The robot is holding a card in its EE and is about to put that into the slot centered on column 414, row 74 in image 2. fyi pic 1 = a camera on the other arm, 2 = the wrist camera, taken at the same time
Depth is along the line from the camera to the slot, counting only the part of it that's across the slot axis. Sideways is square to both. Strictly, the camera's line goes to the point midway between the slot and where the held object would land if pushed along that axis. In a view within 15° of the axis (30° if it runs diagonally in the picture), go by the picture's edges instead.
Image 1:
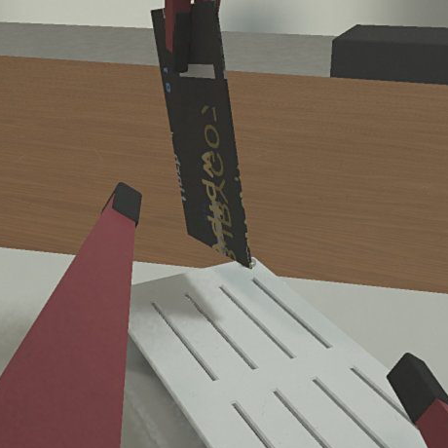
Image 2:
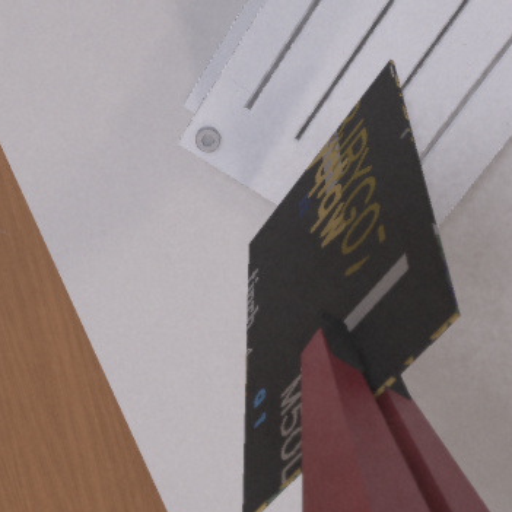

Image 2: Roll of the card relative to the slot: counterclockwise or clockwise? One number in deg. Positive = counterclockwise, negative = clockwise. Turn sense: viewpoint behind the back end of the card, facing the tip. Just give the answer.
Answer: 0

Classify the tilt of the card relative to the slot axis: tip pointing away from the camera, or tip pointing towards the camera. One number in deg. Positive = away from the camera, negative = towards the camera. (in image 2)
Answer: -8

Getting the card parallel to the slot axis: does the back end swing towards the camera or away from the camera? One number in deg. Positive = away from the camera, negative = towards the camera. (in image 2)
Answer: -8

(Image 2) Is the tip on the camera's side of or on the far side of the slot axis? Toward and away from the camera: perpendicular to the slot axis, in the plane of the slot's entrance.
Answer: Far side

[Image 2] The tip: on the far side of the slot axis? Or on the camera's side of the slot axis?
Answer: Far side

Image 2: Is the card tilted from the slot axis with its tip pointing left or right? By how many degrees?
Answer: Right, 6°

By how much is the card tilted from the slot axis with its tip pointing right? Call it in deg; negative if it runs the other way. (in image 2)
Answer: 6
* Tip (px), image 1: (217, 250)
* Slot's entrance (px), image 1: (217, 327)
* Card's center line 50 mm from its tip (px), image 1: (196, 115)
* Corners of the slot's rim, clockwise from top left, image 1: (186, 295), (189, 294), (254, 365), (251, 366)
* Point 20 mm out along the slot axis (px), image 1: (217, 277)
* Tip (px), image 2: (316, 158)
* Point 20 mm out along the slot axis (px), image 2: (430, 97)
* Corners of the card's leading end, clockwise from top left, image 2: (386, 64), (389, 66), (255, 241), (251, 239)
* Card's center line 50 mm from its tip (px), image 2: (327, 292)
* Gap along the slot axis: 17 mm
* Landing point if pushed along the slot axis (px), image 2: (310, 136)
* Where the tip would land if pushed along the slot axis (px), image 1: (217, 289)

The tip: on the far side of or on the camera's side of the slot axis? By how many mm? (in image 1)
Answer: Far side, 27 mm

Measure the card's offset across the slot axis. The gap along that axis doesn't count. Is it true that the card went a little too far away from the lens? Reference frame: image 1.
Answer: Yes
